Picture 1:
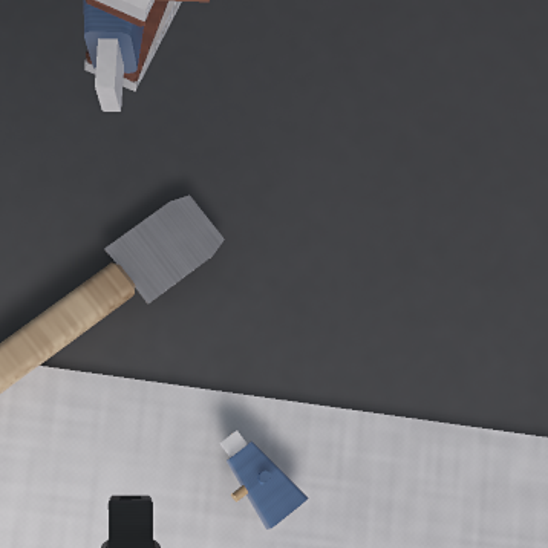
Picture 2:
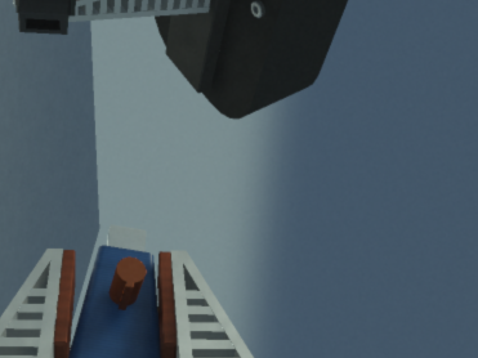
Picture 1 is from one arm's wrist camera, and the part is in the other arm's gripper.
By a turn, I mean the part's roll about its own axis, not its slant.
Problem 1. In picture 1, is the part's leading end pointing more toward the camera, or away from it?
toward
